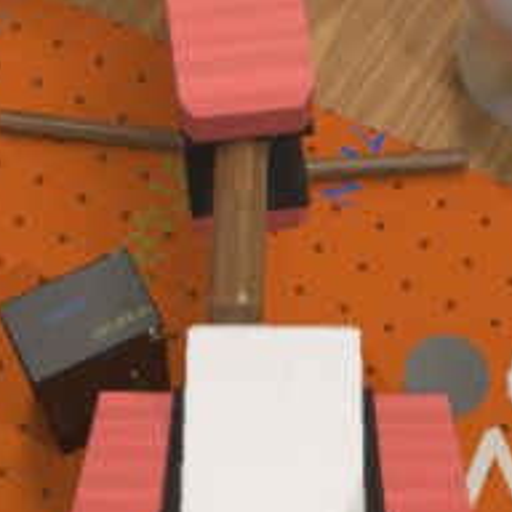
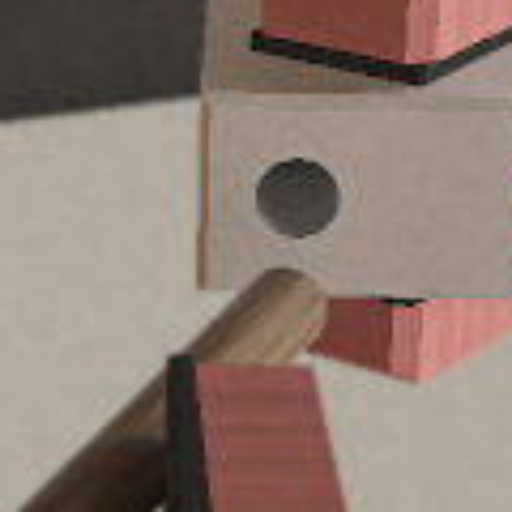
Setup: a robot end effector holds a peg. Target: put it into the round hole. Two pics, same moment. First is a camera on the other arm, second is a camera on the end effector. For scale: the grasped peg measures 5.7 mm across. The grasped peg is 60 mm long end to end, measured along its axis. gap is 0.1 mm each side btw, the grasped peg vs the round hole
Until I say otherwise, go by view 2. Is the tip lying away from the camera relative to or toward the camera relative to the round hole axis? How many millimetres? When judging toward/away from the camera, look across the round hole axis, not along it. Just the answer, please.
Away, 4 mm
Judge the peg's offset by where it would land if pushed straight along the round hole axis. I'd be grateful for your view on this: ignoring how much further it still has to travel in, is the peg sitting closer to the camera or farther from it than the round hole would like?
farther
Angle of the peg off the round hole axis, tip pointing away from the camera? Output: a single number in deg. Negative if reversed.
1
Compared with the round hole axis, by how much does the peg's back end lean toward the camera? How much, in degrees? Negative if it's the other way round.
1
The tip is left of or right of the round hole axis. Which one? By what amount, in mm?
Left, 1 mm
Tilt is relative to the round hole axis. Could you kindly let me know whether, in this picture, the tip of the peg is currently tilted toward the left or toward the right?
The tip is tilted toward the right.
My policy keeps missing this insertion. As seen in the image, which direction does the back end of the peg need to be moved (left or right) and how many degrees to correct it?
Right, 20 degrees
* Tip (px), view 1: (234, 318)
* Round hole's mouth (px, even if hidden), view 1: (274, 400)
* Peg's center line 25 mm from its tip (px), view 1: (241, 167)
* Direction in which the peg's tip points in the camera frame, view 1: [-0.03, 0.68, -0.73]
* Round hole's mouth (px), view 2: (297, 198)
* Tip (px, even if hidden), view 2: (289, 303)
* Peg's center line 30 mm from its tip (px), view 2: (113, 485)
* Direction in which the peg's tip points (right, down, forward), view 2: [0.45, -0.34, 0.83]
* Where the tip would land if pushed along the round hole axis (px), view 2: (289, 252)
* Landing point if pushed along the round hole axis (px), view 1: (232, 402)
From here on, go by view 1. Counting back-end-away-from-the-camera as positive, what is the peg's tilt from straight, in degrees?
20 degrees
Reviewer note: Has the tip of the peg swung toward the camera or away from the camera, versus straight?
The tip has swung 20° toward the camera.
